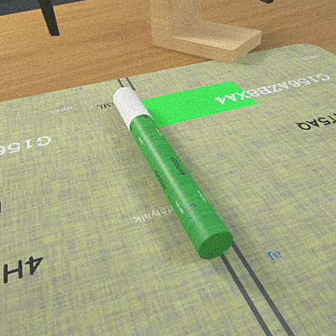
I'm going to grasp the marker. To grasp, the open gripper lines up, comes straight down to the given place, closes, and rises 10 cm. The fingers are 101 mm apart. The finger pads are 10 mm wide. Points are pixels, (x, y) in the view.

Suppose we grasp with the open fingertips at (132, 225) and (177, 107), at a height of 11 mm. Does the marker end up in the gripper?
No
